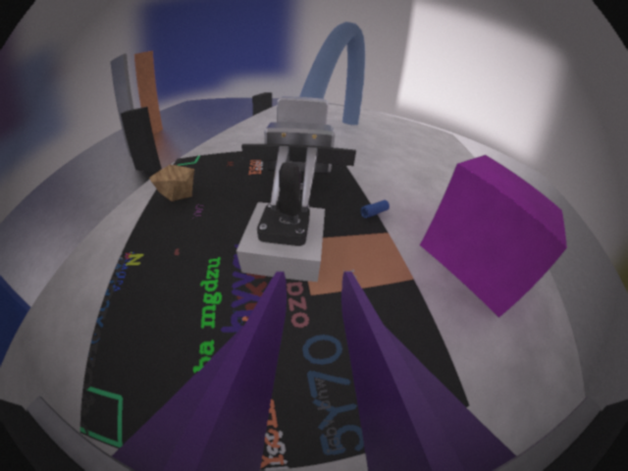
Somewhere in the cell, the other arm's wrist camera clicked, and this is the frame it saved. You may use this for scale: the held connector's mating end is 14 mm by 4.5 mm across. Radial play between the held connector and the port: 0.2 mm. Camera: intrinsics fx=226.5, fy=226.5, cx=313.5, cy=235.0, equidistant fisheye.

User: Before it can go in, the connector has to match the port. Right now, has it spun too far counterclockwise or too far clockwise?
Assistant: clockwise
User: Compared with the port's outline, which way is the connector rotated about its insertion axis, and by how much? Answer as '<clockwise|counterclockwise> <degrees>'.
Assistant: clockwise 14
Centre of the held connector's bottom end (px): [289, 220]
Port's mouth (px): [289, 220]
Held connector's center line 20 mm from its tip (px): [289, 200]
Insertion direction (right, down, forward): [-0.07, 0.72, 0.69]
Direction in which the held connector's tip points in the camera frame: [-0.07, 0.72, 0.69]
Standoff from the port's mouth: 0.2 mm
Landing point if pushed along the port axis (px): [289, 220]
